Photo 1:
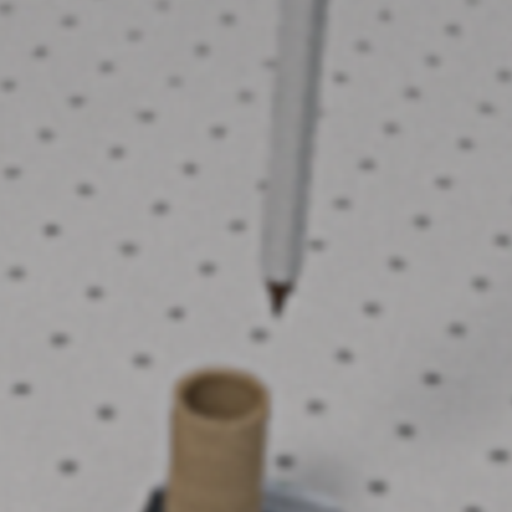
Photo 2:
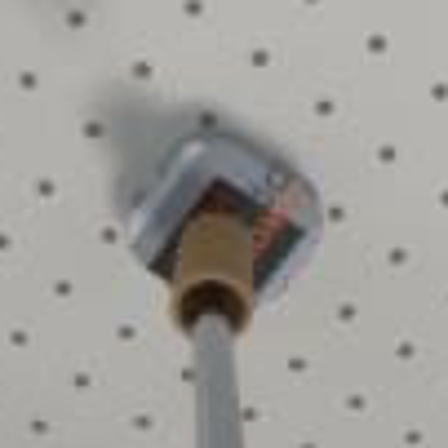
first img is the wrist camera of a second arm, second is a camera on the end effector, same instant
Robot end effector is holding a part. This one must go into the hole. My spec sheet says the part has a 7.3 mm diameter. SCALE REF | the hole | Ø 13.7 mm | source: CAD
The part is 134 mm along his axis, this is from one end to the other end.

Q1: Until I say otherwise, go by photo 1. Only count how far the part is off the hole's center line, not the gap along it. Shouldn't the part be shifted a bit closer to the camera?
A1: Yes
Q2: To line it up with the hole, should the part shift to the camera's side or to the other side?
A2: the camera's side
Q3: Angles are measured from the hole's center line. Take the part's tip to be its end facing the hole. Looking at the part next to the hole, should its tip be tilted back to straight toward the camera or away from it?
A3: Its tip should be tilted back toward the camera.
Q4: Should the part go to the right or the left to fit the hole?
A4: It should go to the left.
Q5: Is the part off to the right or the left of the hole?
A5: It's off to the right.
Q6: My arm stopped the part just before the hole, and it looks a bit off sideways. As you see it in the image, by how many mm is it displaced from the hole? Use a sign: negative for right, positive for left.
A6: -8.3 mm
